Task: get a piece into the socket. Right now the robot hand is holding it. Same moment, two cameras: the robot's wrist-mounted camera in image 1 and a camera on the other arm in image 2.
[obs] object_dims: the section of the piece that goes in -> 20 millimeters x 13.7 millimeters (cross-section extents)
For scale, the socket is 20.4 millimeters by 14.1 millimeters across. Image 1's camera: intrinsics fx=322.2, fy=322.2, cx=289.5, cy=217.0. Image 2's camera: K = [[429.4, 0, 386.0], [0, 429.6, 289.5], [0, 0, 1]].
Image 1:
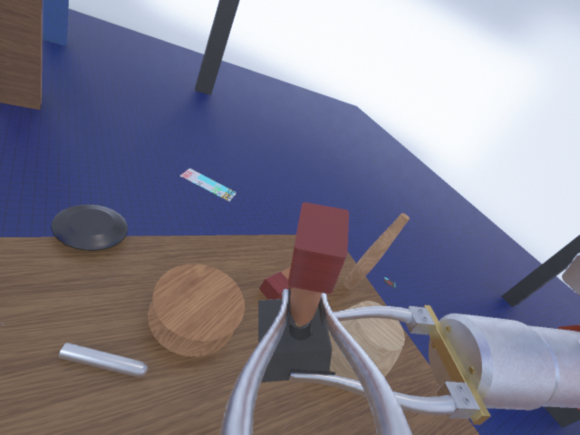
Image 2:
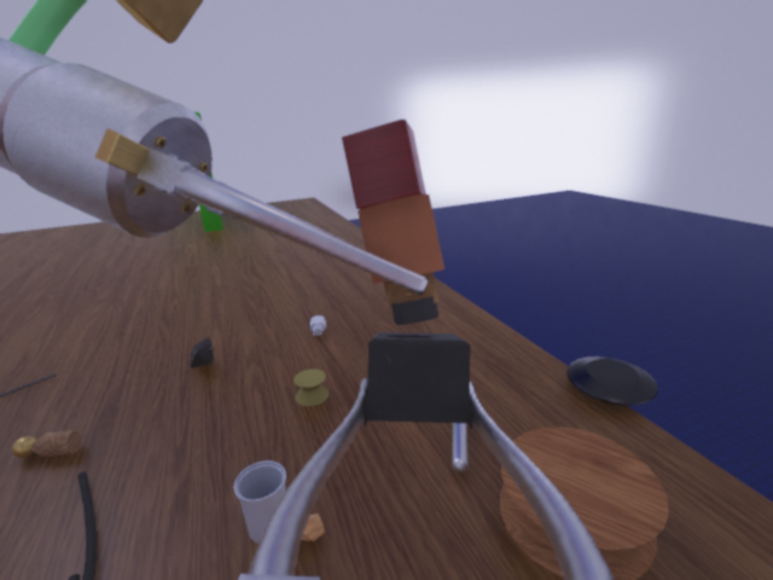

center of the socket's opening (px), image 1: (300, 326)
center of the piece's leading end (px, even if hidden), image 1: (300, 314)
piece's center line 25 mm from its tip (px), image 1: (305, 293)
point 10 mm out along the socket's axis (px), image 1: (300, 315)
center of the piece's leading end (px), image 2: (417, 320)
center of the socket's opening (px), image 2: (408, 336)
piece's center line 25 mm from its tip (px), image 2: (405, 264)
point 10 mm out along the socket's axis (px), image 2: (409, 313)
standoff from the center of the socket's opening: 7 mm
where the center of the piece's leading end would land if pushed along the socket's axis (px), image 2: (416, 336)
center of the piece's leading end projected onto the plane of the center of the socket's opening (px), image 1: (299, 321)
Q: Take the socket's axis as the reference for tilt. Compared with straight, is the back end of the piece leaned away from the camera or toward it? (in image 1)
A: Toward the camera
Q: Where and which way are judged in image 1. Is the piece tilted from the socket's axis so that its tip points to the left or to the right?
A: left
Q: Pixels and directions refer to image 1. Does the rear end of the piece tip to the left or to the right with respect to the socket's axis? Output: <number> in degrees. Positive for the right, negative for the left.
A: 6
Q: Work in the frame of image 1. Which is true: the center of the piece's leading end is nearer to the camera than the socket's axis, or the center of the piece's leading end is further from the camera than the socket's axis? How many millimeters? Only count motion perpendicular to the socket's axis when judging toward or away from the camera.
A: 4 mm further
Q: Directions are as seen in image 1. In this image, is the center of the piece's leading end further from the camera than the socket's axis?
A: yes
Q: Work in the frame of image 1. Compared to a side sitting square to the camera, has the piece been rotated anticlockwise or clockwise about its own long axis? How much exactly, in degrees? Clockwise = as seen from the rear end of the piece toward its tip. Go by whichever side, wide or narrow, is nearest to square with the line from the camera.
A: 6 degrees anticlockwise
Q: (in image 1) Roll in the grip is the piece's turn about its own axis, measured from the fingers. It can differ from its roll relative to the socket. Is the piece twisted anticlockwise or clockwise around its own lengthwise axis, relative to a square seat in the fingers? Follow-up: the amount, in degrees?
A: 8 degrees clockwise
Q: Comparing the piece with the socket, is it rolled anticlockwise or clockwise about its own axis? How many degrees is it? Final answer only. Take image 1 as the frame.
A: 13 degrees clockwise
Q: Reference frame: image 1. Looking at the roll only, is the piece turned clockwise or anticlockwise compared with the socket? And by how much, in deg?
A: 13 degrees clockwise
